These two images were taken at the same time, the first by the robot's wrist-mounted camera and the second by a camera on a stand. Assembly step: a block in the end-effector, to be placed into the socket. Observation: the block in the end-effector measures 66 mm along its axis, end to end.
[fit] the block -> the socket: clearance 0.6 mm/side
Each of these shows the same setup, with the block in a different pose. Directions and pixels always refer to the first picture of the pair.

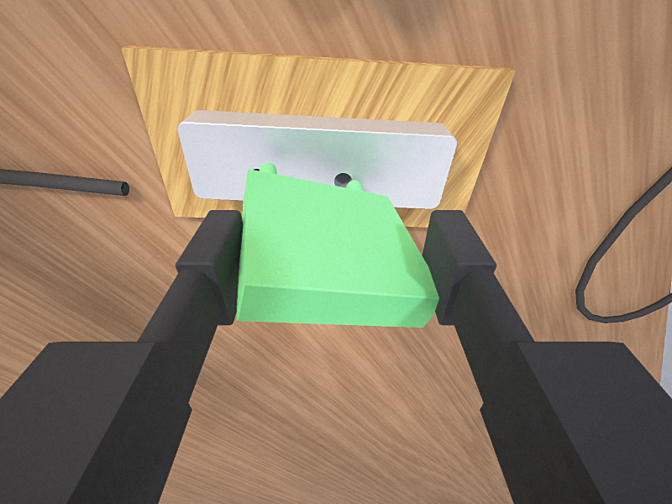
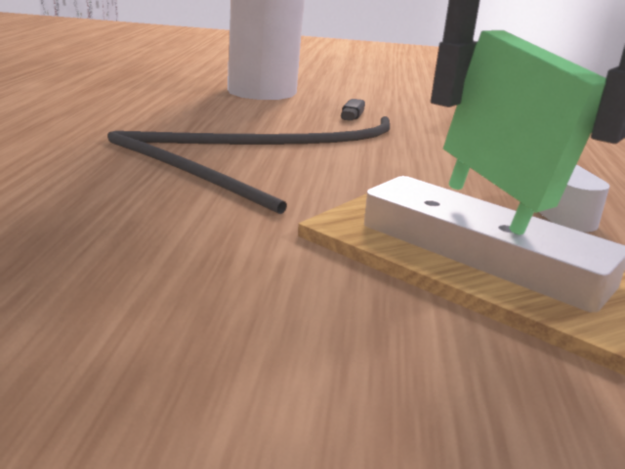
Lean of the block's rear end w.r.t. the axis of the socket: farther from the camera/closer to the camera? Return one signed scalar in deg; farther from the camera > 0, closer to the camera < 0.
1
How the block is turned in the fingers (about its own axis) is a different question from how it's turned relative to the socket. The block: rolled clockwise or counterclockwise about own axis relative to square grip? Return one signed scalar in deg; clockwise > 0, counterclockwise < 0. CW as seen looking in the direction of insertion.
18
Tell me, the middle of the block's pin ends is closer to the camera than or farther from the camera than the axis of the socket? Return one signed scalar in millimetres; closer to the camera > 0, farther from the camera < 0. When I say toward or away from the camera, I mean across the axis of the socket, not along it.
3.6

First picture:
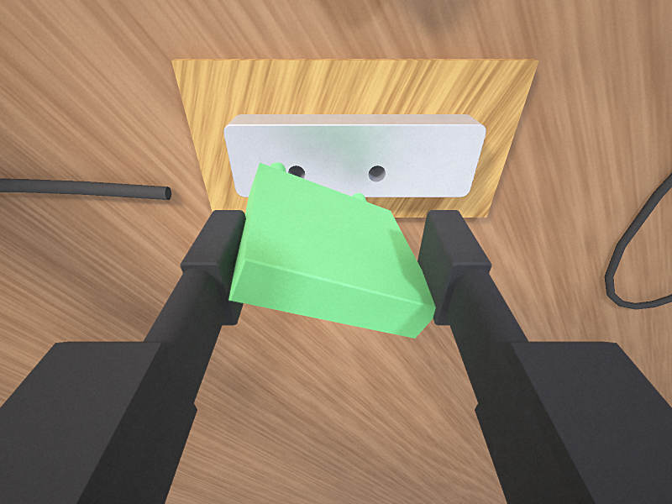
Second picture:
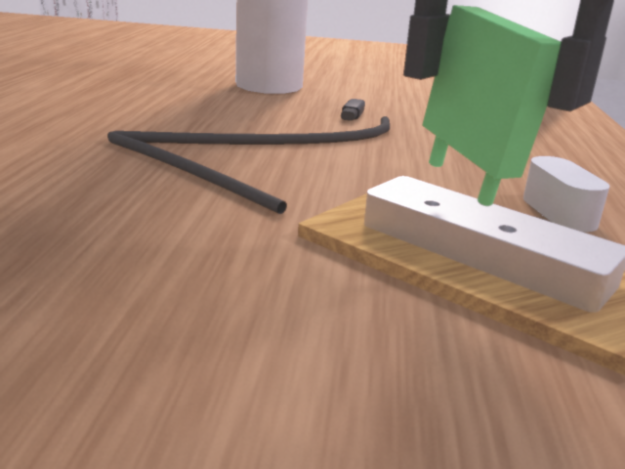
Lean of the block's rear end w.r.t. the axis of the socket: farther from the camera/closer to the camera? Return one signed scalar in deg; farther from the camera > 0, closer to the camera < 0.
0
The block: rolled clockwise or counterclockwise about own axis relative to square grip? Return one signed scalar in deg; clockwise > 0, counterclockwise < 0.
25
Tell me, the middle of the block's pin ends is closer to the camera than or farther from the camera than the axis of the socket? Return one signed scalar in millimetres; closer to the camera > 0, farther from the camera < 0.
0.1

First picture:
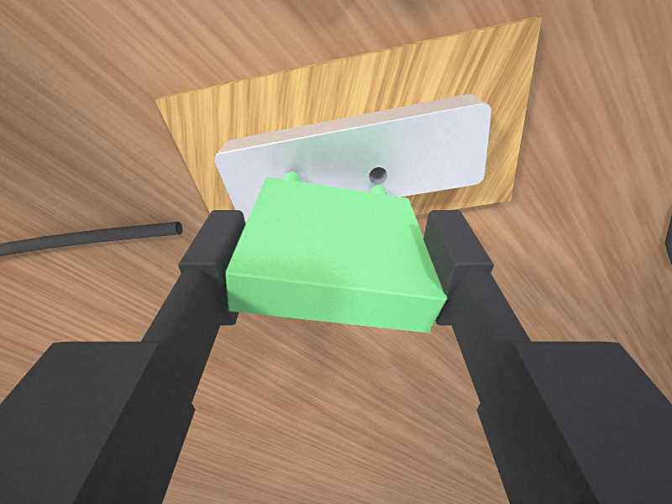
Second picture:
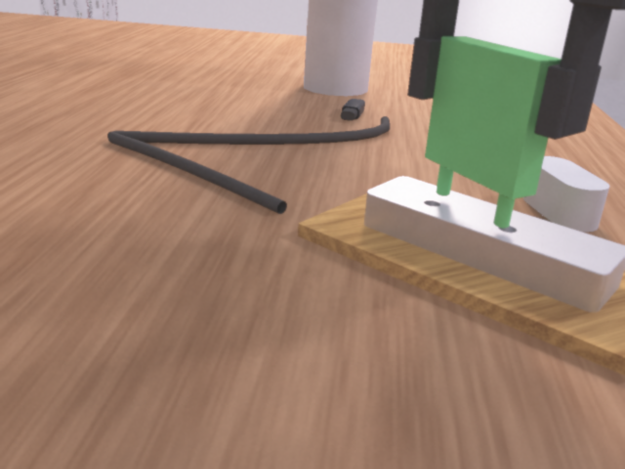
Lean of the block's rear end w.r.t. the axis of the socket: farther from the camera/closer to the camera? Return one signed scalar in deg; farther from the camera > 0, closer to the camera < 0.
0
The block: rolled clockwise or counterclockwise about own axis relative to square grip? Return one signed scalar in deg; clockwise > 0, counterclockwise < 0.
9
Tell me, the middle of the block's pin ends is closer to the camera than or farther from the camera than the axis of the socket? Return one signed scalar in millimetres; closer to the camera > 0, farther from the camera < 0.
0.5

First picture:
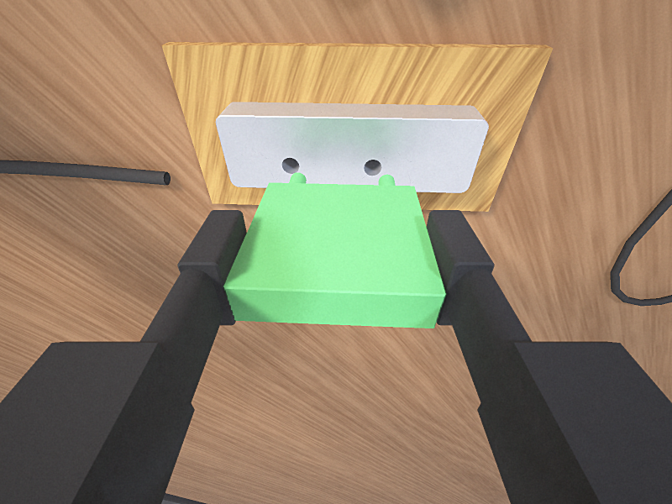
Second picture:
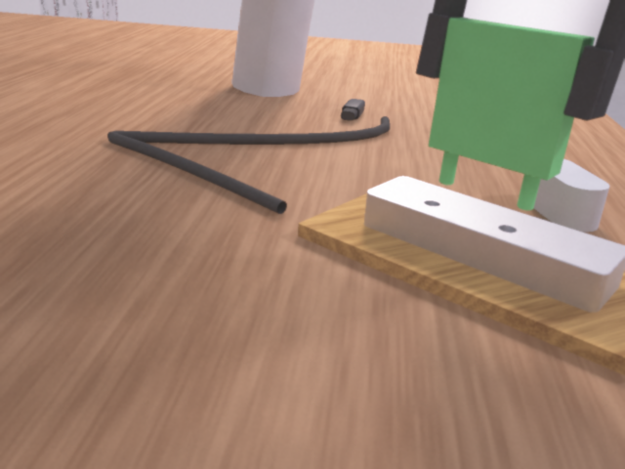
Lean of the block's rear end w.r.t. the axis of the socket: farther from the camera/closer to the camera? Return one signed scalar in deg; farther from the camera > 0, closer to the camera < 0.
-2
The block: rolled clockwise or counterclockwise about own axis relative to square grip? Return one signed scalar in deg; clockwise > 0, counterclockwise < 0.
0
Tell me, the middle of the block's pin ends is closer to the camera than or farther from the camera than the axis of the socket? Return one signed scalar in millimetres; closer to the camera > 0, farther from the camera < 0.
0.5
